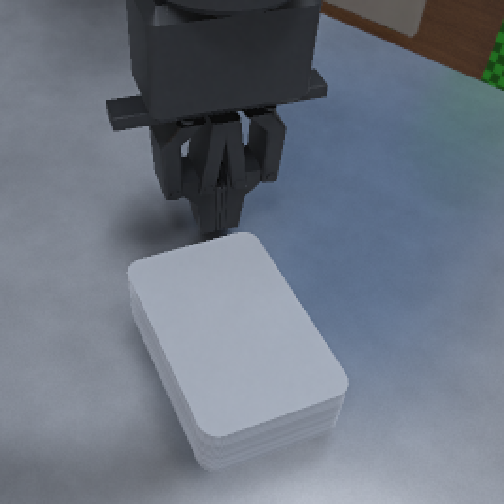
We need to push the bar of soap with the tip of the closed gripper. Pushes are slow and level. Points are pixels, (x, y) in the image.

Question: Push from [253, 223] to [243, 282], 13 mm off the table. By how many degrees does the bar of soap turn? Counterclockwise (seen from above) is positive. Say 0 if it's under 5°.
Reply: 0

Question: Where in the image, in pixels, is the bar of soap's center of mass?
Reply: [230, 343]

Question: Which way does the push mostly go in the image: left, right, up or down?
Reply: down
